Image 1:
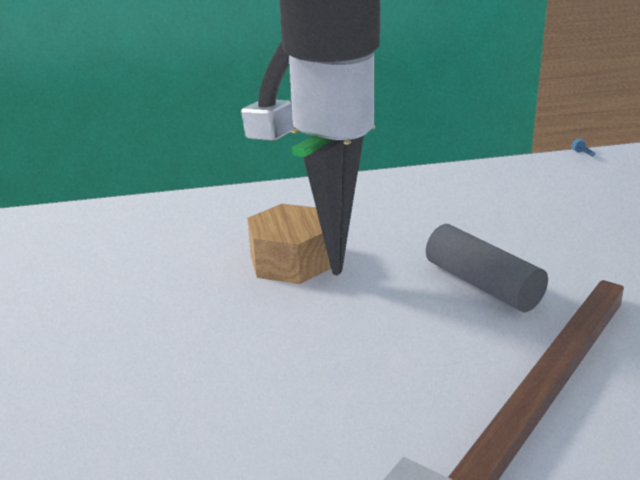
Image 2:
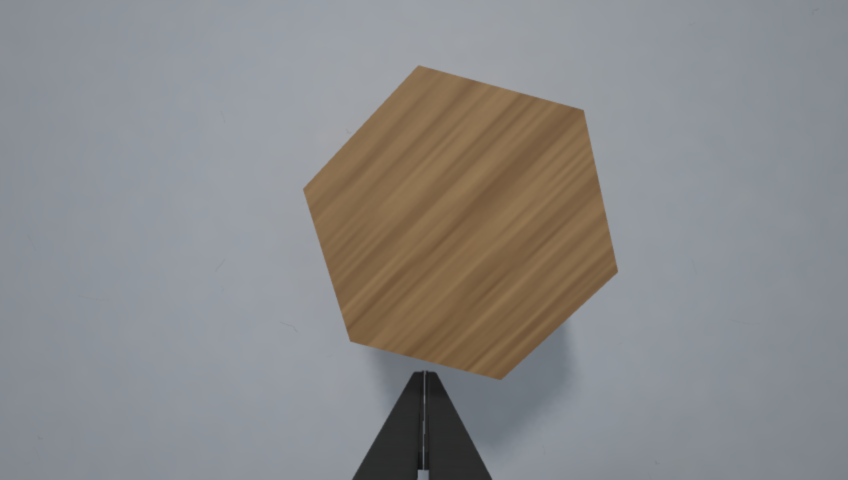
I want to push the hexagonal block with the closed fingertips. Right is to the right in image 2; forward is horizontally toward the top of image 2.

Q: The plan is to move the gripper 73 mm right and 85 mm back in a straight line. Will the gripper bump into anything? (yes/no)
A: yes
